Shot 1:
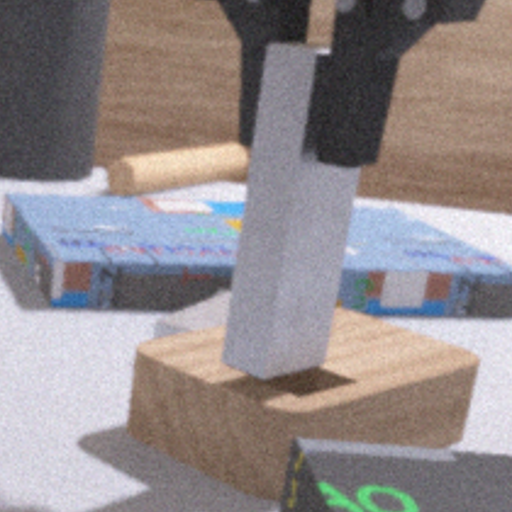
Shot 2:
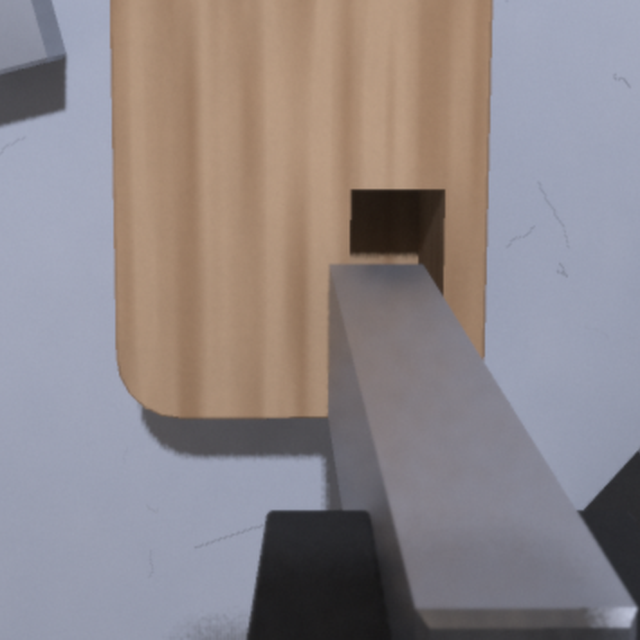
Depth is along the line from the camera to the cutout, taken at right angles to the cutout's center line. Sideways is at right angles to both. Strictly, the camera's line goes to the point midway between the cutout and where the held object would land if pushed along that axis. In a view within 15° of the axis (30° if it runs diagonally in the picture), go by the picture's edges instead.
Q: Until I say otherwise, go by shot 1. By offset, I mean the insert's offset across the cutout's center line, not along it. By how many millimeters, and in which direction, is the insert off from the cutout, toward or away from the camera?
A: 5.1 mm toward the camera

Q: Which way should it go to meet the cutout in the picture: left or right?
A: Right

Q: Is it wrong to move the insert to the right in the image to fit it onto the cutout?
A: No

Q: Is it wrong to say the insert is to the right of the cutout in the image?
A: Yes
